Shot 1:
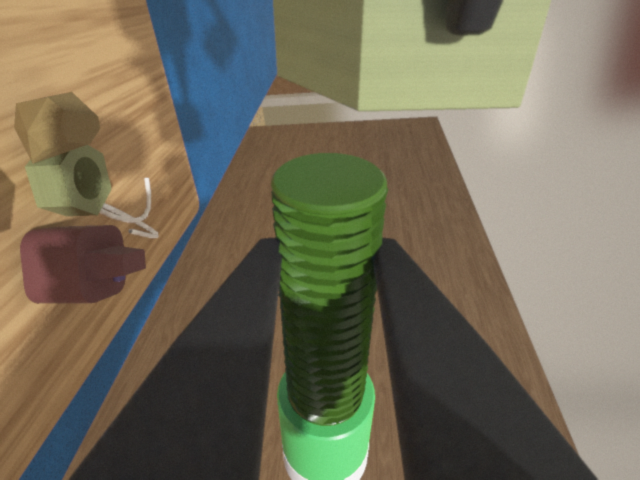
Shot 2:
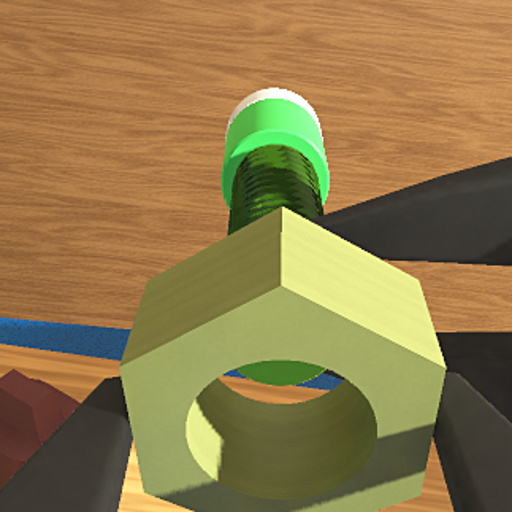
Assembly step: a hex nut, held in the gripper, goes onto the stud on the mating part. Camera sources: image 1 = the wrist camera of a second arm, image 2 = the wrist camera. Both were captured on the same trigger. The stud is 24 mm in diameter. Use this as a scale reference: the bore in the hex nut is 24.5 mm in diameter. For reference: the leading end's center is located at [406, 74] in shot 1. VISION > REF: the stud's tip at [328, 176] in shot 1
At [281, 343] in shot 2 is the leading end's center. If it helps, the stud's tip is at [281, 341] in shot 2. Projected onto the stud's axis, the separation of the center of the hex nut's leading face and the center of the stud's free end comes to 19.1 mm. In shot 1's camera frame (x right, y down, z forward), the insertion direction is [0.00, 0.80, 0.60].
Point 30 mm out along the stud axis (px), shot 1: [331, 3]
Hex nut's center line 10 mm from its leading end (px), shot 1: [413, 8]
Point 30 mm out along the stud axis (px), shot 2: [286, 455]
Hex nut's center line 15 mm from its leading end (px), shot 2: [281, 408]
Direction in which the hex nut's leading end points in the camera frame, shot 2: [0.03, -0.63, 0.78]
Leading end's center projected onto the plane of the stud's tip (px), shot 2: [279, 279]
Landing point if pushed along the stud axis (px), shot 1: [394, 173]

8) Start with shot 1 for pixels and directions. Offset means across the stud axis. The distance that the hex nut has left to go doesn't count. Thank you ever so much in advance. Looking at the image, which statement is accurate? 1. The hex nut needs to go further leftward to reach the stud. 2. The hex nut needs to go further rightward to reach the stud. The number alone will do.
1

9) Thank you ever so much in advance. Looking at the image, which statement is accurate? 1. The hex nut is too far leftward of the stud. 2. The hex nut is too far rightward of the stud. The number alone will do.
2

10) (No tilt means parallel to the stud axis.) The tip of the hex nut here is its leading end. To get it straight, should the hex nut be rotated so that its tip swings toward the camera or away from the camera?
Away from the camera

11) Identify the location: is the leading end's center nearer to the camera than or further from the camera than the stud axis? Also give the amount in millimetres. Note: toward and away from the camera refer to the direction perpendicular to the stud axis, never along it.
2.8 mm further
